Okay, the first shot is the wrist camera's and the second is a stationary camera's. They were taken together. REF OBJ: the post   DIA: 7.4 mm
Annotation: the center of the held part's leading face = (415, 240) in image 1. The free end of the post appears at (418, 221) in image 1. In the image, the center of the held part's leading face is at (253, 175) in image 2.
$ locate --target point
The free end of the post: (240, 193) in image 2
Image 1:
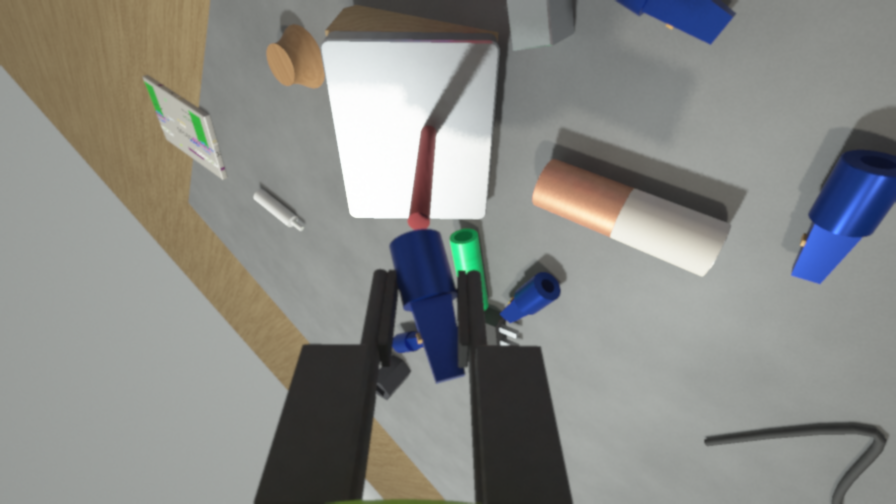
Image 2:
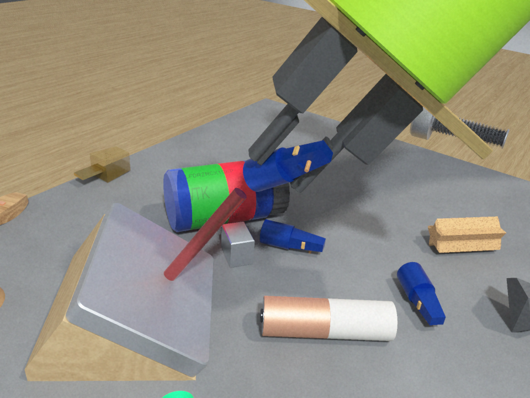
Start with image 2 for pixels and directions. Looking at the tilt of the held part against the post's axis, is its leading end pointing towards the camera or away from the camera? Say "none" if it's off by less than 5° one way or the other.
away
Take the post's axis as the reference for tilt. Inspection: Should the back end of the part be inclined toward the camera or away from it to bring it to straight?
The back end should be inclined 21° away from the camera.
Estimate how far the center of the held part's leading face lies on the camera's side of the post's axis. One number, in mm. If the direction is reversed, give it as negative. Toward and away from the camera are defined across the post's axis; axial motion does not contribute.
-1.1
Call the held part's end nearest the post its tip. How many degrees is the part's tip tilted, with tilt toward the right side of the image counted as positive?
-24°
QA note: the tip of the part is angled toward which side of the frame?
Left
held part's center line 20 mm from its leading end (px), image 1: (430, 302)
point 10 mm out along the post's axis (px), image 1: (416, 241)
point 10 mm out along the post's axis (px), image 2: (253, 178)
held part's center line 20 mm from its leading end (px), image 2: (286, 164)
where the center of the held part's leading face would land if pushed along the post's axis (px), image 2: (239, 191)
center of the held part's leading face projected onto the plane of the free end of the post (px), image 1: (417, 218)
